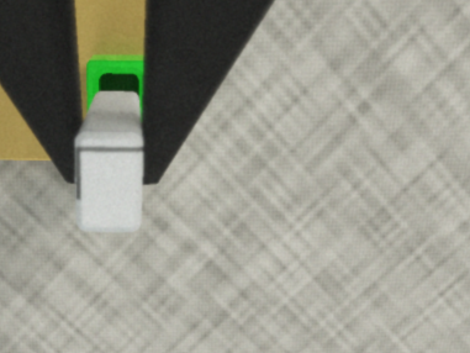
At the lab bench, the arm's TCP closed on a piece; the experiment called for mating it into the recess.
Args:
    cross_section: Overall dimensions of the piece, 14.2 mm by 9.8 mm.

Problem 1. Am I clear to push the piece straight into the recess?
Yes. It's lined up and straight, so slide it straight in.
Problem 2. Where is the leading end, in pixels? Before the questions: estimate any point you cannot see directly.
x=116, y=126
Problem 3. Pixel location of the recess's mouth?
x=118, y=105
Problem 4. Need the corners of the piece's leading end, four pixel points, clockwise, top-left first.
x=98, y=95, x=134, y=96, x=134, y=156, x=98, y=155
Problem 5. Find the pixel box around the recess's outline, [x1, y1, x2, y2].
[98, 73, 139, 136]
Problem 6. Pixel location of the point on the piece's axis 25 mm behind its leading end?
x=114, y=141
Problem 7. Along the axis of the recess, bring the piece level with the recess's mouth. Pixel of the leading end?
x=118, y=106
